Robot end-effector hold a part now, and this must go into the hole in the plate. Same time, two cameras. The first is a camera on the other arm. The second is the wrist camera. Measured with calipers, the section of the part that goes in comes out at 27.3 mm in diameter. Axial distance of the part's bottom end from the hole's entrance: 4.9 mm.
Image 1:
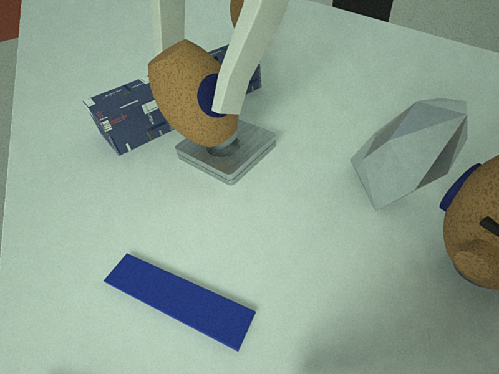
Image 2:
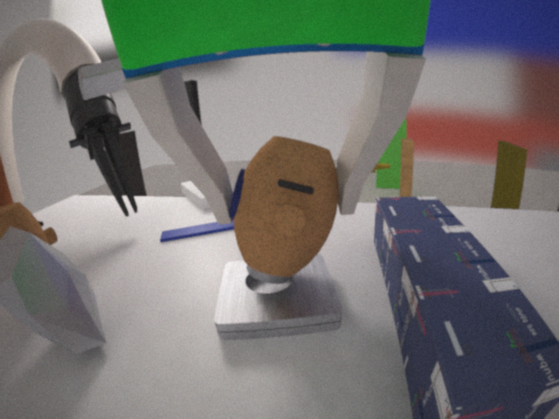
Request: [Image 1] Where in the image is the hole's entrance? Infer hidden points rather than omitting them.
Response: (223, 145)
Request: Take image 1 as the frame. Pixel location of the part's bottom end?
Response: (224, 139)
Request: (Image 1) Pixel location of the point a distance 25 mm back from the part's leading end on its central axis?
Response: (208, 116)
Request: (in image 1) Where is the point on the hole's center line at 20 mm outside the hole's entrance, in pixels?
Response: (219, 126)
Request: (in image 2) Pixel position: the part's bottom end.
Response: (268, 274)
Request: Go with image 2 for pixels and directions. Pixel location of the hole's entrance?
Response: (268, 278)
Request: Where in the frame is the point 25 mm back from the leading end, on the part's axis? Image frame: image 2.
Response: (278, 235)
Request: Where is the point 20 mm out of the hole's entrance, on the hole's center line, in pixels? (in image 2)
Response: (265, 250)
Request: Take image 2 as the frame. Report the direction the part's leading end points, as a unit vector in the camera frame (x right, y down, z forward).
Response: [-0.24, 0.96, 0.16]
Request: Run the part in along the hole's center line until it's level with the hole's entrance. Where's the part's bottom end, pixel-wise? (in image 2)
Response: (268, 280)
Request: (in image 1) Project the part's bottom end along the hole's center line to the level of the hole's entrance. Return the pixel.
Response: (225, 144)
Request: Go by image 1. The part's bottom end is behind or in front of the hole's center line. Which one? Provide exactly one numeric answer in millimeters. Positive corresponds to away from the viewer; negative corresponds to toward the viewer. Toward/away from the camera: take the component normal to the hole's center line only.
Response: 1
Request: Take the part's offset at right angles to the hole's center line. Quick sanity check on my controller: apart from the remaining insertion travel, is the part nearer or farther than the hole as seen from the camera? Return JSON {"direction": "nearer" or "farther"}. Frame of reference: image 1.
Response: {"direction": "farther"}
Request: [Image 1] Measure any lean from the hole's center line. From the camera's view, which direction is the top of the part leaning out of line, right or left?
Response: Left
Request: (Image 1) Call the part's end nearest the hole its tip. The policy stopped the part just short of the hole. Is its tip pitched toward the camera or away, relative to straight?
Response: Its tip is pitched toward the camera.
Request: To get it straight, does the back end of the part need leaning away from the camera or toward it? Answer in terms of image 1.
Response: Toward the camera
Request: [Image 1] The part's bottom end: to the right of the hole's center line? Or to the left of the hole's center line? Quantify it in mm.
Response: 2 mm right
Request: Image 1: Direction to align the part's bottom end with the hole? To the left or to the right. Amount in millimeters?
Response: 2 mm left
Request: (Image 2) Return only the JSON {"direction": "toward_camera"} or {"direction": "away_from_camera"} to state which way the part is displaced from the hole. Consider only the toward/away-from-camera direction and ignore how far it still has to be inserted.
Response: {"direction": "toward_camera"}
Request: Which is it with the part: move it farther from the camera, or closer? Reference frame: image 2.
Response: Move it farther from the camera, 2 mm.
